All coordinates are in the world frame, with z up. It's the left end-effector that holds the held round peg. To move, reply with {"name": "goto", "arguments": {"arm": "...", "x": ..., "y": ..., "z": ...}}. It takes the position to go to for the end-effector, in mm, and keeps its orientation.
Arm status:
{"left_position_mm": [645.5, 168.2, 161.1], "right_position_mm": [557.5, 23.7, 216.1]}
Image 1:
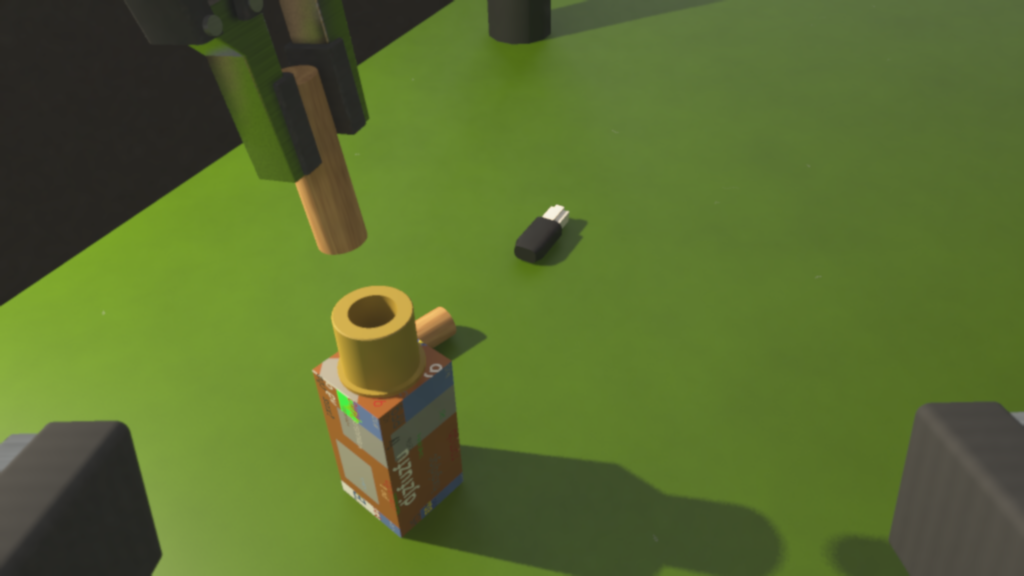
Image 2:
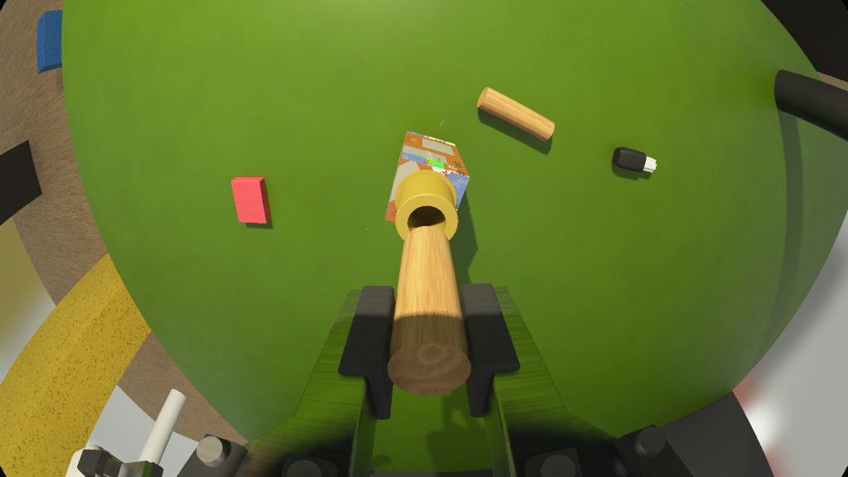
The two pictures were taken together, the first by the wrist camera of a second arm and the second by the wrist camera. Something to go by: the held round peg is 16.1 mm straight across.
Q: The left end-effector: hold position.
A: {"name": "goto", "arguments": {"arm": "left", "x": 645.5, "y": 168.2, "z": 161.1}}
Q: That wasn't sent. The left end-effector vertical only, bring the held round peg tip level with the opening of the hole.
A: {"name": "goto", "arguments": {"arm": "left", "x": 645.5, "y": 168.2, "z": 132.1}}
